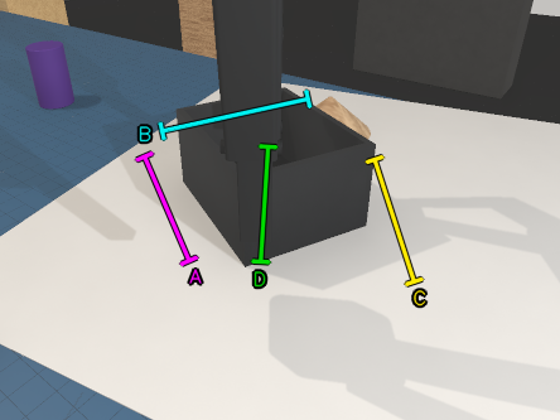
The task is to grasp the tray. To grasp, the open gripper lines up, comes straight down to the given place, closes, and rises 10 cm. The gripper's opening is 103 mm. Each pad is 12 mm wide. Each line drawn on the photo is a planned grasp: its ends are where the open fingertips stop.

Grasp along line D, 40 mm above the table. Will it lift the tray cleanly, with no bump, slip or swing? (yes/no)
yes
